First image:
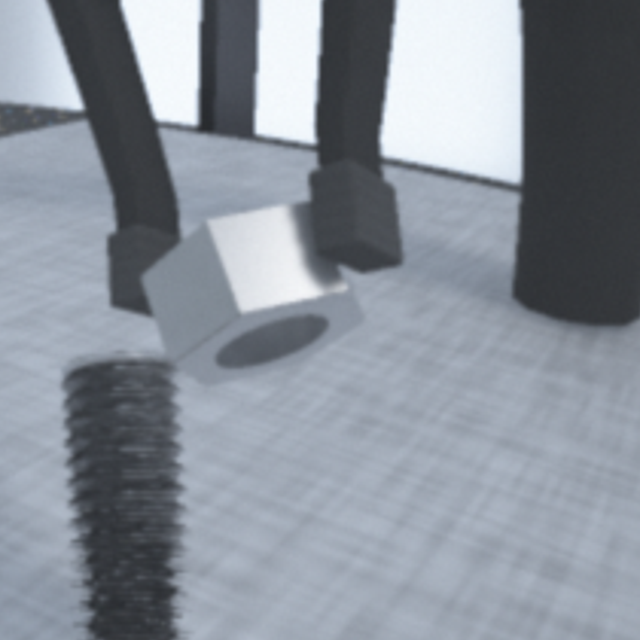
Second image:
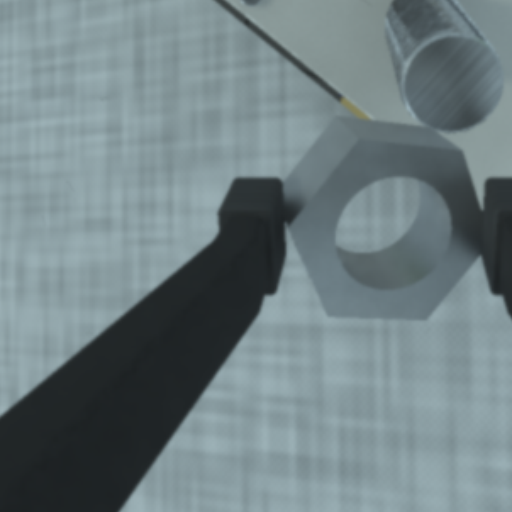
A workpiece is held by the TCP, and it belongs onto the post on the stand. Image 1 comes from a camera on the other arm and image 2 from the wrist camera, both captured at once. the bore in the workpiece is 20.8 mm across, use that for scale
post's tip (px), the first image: (119, 365)
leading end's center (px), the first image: (272, 342)
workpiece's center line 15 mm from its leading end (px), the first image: (244, 265)
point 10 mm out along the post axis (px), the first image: (115, 306)
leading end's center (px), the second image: (368, 202)
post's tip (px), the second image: (453, 84)
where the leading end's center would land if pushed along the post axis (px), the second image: (367, 194)
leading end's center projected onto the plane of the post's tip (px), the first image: (274, 365)
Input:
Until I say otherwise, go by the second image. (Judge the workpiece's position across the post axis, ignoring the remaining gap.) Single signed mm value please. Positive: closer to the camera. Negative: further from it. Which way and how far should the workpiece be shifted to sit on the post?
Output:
17.3
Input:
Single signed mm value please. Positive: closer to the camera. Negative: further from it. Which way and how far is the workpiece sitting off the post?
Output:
-17.3
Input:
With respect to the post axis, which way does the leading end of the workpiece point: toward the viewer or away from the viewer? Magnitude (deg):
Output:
away, 1°
